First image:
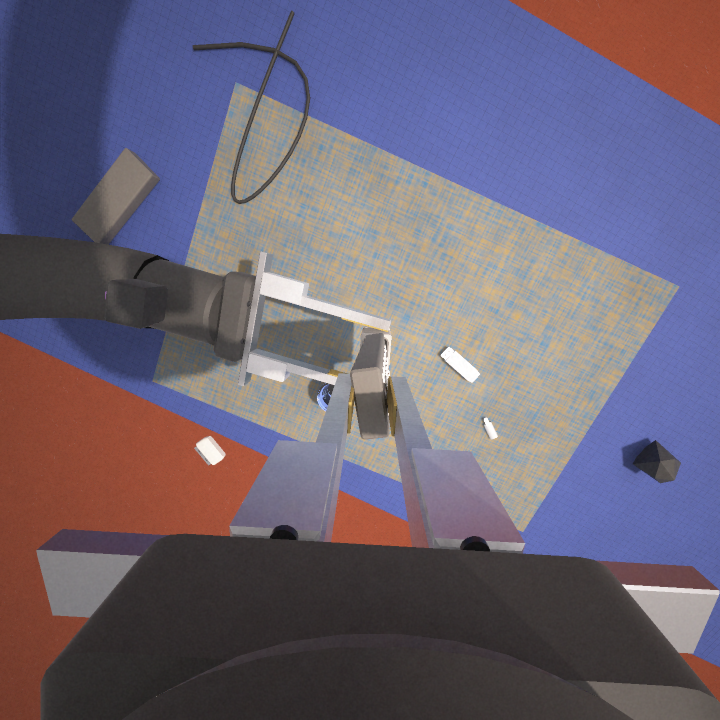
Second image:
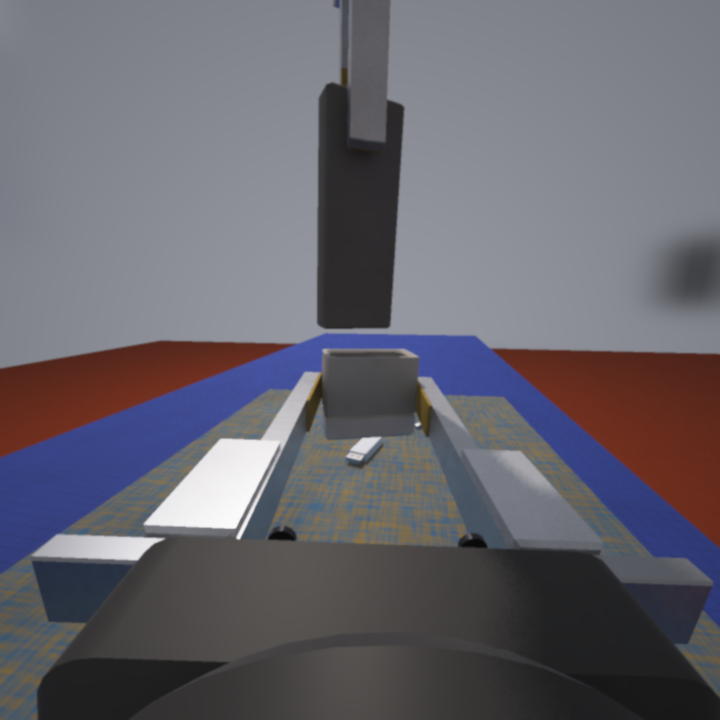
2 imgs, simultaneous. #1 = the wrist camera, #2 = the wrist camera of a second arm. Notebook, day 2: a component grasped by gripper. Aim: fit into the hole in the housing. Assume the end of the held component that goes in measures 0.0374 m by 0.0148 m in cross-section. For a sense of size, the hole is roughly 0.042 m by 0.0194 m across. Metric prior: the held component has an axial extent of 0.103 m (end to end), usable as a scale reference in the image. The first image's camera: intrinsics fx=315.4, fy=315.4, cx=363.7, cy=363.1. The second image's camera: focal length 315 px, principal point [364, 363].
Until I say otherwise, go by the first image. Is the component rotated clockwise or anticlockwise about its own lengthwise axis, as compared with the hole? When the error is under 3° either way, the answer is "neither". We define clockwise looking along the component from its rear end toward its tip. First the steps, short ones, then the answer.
Across its tip, its midline runs from [370, 357] to [385, 355]
Matched to the hole, that would run from [369, 355] to [385, 357]
So it's rolled about 12° anticlockwise
Final answer: Anticlockwise

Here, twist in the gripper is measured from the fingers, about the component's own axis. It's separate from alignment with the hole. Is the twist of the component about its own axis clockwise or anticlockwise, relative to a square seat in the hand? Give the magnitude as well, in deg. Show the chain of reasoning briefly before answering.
Across its tip, its midline runs from [370, 357] to [385, 355]
Square in the fingers, that would run from [369, 355] to [385, 357]
So it's rolled about 12° anticlockwise
Final answer: Anticlockwise, 12°

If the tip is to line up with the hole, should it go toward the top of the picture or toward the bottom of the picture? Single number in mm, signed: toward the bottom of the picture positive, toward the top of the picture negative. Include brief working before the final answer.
Tip at [377, 356], hole at [374, 362]
Gap along the axis ≈ 13.4 mm
Pushed straight in, it lands at [377, 352]
Its miss has a component of 9.3 px toward the top of the picture
Scale that way ≈ 1.14 px/mm
Offset = 9.3 / 1.14 = 8.2 mm
Final answer: 8.2

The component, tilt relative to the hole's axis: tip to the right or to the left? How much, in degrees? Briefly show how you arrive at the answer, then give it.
Tip at [377, 356]
50 mm back along its center line: [374, 374]
If it were straight, that would be at [377, 374]
The difference has a component of 2.5 px to the left
At about 1.53 px/mm, that's 2.5 / 1.53 = 1.6 mm
Its rear end leans asin(1.6 / 50) = 2° that way, so its tip points to the right
Final answer: Right, 2°

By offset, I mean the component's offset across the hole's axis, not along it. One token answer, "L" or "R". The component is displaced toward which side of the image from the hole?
R
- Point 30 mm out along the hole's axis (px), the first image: [373, 371]
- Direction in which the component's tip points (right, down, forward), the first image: [0.08, -0.26, 0.96]
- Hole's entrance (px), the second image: [369, 352]
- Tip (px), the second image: [354, 327]
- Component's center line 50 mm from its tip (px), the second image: [357, 225]
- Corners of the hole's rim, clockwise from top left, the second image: [328, 349], [400, 349], [412, 356], [332, 356]
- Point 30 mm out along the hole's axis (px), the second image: [371, 295]
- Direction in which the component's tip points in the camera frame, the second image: [-0.04, 0.97, 0.24]
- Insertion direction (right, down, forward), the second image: [-0.03, 0.98, 0.21]
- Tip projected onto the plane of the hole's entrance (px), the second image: [353, 352]
